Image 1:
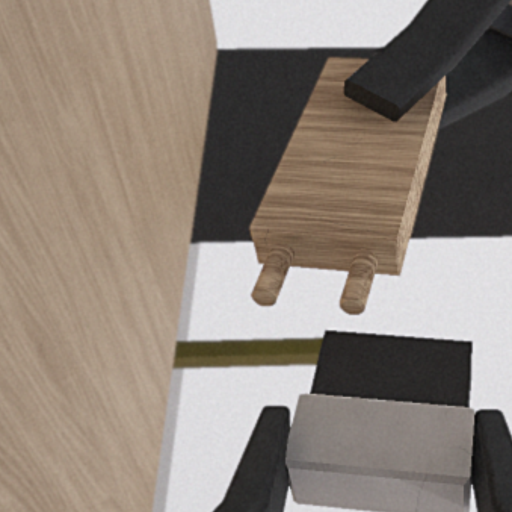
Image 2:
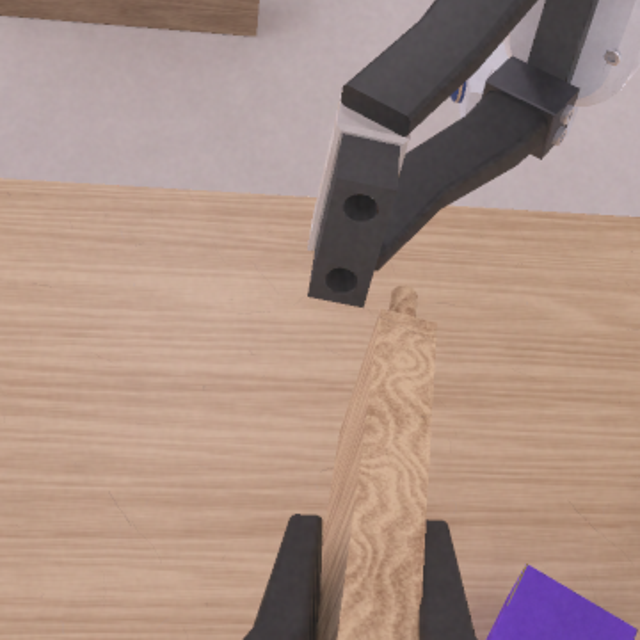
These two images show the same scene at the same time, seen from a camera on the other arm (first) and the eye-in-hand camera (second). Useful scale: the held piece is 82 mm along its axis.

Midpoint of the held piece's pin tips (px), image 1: [306, 304]
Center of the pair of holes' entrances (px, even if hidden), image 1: [399, 353]
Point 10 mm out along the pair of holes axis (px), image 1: [405, 314]
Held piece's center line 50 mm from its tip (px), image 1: [361, 149]
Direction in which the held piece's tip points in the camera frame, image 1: [-0.19, 0.61, -0.77]
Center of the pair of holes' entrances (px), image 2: [350, 246]
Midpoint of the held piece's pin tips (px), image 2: [392, 328]
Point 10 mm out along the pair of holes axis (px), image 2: [346, 279]
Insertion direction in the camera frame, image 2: [0.05, -0.59, 0.81]
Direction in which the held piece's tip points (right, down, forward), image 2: [0.08, -0.54, 0.84]
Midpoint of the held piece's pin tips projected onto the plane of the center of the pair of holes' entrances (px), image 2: [392, 325]
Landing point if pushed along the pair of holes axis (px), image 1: [305, 307]
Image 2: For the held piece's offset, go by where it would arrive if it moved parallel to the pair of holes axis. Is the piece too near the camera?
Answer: No
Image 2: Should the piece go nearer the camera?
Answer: Yes
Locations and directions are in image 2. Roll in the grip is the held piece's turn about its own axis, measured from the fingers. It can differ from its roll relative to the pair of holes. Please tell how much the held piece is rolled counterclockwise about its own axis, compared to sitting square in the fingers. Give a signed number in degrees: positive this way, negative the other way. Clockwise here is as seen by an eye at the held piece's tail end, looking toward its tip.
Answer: -12.8
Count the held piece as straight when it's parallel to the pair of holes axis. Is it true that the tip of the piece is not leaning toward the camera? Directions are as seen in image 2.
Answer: Yes
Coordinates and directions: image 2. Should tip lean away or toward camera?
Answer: toward
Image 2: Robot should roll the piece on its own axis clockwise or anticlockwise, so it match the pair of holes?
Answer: anticlockwise
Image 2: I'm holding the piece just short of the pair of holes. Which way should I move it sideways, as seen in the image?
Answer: Left.
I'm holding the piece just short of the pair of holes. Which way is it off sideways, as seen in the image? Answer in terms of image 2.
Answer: Right.
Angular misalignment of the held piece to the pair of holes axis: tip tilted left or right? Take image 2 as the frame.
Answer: Right
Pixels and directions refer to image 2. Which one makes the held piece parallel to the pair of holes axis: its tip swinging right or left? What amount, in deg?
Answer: Left, 2.2°
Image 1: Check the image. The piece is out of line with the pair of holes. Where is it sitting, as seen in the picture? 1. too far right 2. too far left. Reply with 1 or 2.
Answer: 2
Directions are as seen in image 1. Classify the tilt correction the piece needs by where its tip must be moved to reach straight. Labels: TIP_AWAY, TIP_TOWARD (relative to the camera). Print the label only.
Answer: TIP_AWAY
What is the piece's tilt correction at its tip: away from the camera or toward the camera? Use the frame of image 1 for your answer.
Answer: The tip needs 2.0° away from the camera.
